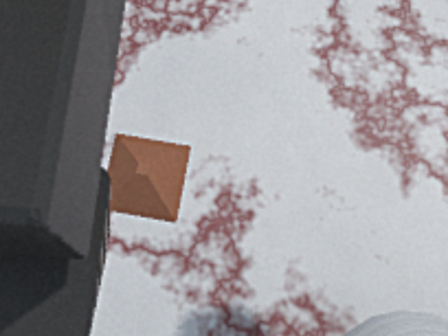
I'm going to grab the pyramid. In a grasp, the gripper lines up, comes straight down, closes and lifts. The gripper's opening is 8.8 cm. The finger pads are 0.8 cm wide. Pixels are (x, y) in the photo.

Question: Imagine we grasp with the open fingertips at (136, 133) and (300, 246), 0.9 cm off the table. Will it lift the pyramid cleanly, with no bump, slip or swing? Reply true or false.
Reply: false
